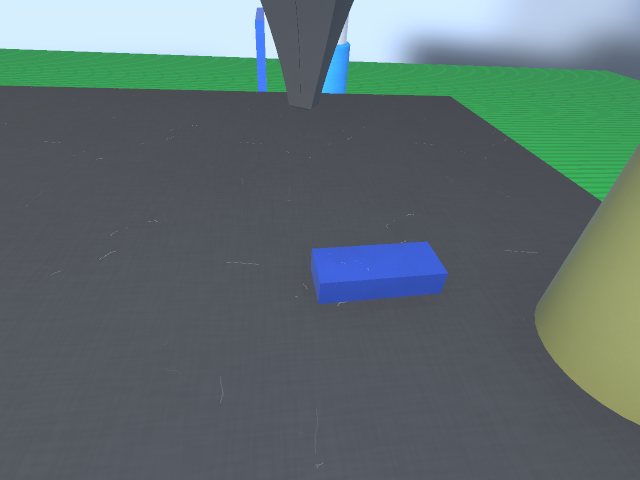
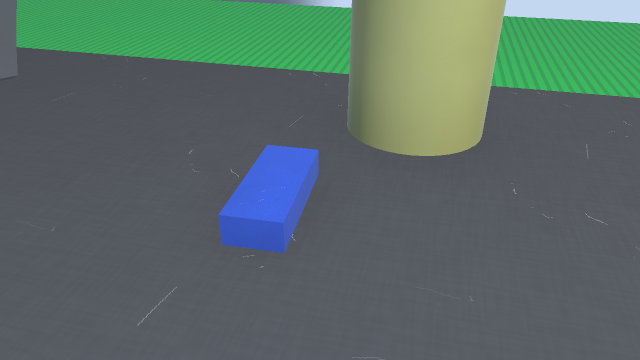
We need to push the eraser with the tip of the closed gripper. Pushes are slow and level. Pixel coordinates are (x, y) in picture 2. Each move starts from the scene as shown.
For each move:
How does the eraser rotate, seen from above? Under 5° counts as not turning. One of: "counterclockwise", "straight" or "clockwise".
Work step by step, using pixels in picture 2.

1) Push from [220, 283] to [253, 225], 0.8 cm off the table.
Center of mass: [274, 192]
The line of the push goes through the center of mass.
That leaves almost no lever to turn it.
Answer: straight

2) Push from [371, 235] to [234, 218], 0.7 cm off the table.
Center of mass: [274, 192]
Looking along the push, its line passes 2.1 cm left of the center of mass.
Pushing on the left turns it clockwise.
Answer: clockwise
